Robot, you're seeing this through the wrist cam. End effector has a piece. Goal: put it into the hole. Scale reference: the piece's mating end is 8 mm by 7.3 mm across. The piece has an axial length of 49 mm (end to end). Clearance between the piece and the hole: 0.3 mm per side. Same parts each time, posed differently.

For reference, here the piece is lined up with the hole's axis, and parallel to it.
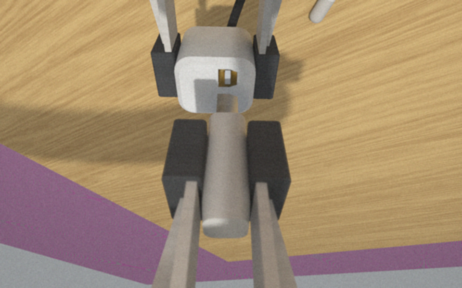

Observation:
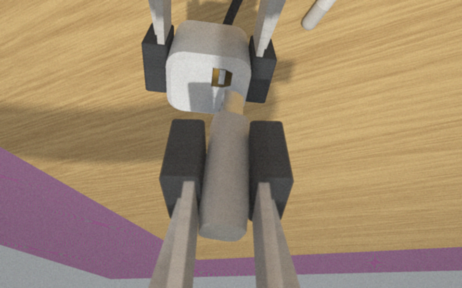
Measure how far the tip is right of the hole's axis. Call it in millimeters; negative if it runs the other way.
4

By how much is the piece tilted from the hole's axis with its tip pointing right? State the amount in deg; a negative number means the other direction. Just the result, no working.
3

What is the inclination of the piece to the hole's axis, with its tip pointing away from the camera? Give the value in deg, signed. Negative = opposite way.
-4
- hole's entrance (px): (221, 78)
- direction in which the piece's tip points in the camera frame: [0.06, -0.77, 0.63]

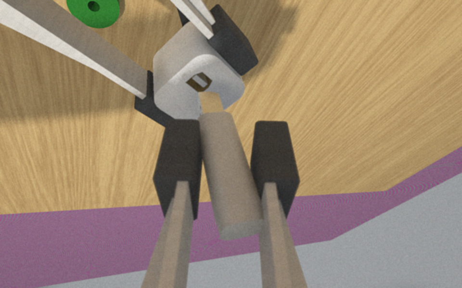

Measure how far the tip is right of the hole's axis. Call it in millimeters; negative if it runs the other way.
1

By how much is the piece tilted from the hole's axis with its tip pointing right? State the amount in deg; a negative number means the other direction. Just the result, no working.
-1

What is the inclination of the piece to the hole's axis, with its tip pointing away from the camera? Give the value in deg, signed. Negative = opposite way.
-2
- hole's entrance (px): (200, 82)
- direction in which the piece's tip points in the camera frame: [-0.22, -0.76, 0.62]

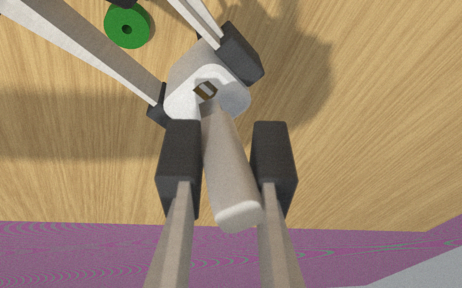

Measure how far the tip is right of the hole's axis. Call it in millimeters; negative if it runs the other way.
2

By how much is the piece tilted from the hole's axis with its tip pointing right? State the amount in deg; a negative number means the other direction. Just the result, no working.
-6

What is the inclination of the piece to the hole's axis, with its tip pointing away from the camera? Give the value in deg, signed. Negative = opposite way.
4
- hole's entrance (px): (206, 90)
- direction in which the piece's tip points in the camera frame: [-0.18, -0.62, 0.76]

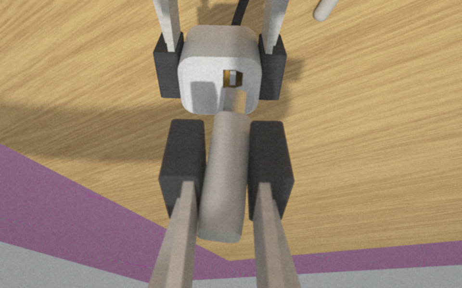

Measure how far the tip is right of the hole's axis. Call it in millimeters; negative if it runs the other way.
1

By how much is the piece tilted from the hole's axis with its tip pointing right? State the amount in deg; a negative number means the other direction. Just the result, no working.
6

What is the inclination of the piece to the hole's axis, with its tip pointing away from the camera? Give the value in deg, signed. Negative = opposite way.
-9
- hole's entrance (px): (232, 79)
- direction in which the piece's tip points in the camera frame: [0.10, -0.82, 0.56]

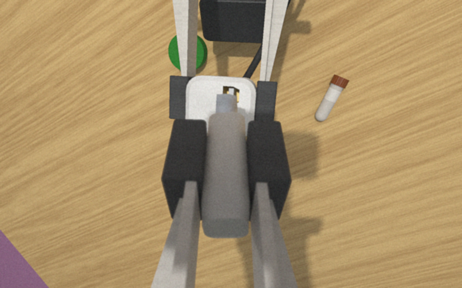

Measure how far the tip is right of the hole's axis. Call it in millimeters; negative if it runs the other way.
2

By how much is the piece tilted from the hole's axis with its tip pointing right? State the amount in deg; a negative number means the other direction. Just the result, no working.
-5

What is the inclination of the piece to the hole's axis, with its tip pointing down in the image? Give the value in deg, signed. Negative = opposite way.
-32
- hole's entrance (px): (230, 95)
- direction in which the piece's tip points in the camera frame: [0.01, -0.72, 0.69]
